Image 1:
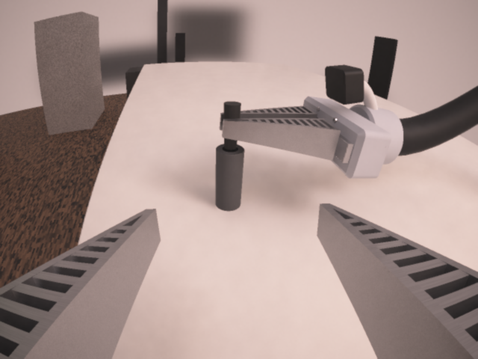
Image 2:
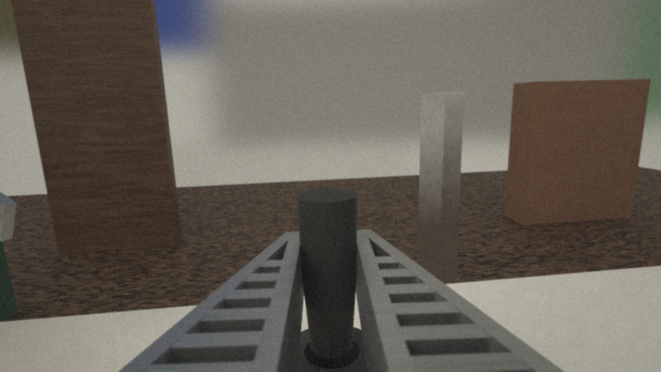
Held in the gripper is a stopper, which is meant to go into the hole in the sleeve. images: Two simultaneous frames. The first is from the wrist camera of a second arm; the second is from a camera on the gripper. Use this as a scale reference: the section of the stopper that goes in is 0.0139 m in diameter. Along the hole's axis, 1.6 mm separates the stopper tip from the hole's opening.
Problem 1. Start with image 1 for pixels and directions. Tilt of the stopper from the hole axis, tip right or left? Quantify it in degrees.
0°

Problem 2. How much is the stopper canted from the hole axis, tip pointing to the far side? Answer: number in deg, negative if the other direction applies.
0

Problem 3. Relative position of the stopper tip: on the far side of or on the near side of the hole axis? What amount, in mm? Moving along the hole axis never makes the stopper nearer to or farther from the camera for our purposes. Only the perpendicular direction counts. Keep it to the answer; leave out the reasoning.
0.0 mm
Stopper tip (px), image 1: [230, 147]
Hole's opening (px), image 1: [230, 148]
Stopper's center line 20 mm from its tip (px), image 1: [231, 126]
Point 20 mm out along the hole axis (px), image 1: [231, 128]
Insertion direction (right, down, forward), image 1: [-0.06, 0.86, 0.51]
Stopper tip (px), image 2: [331, 345]
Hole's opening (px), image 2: [331, 350]
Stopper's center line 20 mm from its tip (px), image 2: [329, 275]
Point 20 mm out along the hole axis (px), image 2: [329, 280]
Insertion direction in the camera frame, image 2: [0.03, 0.98, 0.21]
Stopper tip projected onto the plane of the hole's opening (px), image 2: [331, 350]
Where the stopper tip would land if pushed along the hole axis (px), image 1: [230, 148]
